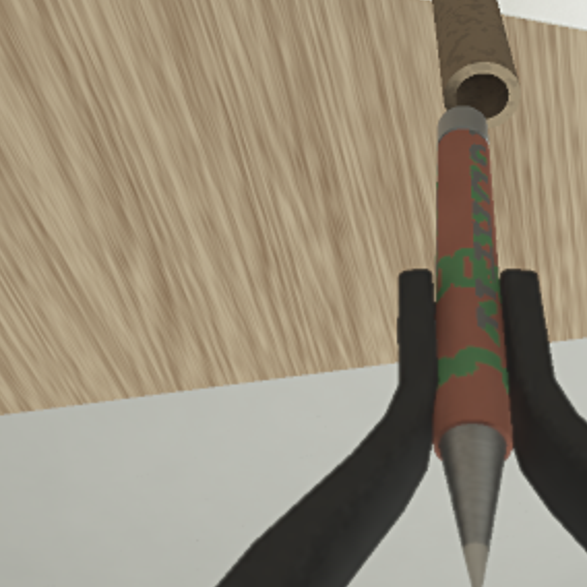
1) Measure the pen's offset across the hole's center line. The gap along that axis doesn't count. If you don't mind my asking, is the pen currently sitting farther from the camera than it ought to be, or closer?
farther
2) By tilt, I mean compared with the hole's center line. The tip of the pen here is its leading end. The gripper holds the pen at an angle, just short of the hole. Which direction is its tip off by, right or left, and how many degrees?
Right, 3 degrees
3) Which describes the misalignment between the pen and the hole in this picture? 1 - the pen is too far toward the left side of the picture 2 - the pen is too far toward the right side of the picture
1
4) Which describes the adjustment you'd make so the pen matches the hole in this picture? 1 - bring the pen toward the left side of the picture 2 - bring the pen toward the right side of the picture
2
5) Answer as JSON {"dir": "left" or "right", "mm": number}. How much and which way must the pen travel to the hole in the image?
{"dir": "right", "mm": 4.2}
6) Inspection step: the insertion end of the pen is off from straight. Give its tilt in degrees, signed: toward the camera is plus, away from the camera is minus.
-2°
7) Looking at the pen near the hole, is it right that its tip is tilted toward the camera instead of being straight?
No
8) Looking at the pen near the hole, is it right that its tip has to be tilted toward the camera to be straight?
Yes
